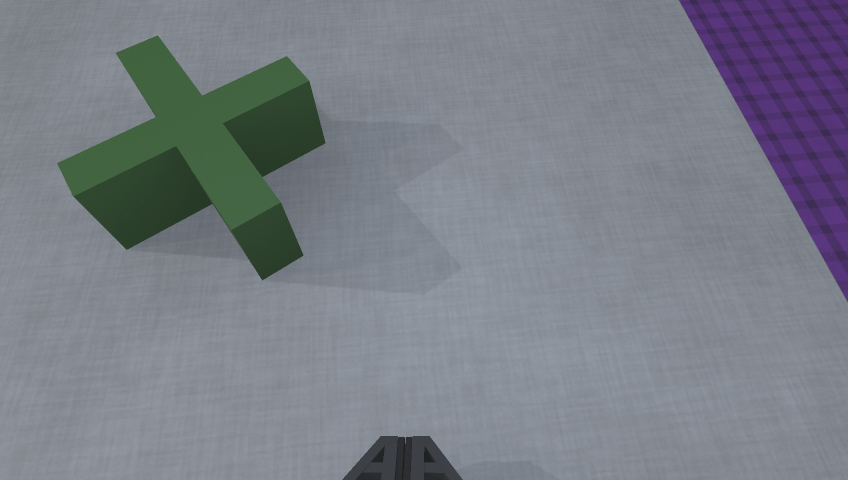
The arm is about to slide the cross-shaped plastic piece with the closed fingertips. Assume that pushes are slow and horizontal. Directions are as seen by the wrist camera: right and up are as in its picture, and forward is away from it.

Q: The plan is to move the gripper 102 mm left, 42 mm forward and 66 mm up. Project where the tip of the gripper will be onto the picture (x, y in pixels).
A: [93, 190]

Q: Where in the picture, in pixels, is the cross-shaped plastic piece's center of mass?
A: [207, 152]

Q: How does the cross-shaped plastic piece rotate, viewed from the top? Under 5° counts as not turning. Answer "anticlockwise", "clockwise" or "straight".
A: clockwise
